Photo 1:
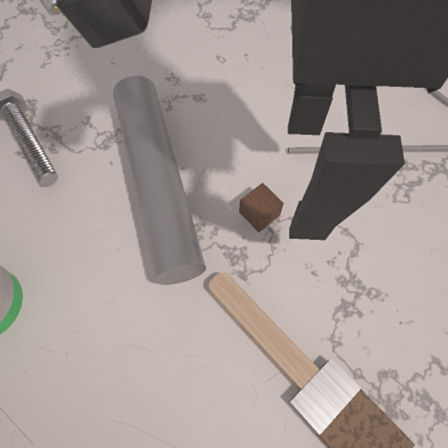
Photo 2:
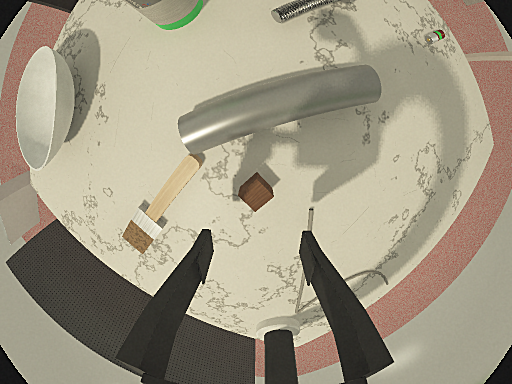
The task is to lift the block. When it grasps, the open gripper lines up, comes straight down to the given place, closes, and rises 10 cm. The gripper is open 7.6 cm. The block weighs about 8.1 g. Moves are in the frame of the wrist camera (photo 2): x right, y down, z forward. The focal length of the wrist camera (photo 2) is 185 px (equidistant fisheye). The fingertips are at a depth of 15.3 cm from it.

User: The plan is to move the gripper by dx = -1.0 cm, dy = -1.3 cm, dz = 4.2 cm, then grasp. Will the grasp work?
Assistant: No

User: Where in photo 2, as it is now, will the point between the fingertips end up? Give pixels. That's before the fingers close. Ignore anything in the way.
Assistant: [246, 219]

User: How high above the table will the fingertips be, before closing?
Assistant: 1.3 cm

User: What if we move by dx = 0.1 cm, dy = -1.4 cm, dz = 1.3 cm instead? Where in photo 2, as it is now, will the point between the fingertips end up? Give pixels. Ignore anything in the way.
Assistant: [257, 222]

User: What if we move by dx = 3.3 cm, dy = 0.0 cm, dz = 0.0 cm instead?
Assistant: [295, 241]

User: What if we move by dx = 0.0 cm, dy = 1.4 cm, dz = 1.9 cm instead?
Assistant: [256, 251]

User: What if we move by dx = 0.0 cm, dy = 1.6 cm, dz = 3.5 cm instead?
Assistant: [256, 248]

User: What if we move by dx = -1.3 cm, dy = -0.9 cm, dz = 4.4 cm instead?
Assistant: [243, 222]

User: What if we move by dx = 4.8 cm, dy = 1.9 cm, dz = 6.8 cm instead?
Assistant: [295, 241]

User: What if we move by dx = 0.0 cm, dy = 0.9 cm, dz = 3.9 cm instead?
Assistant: [256, 240]

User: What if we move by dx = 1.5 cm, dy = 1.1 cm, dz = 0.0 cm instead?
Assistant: [273, 254]
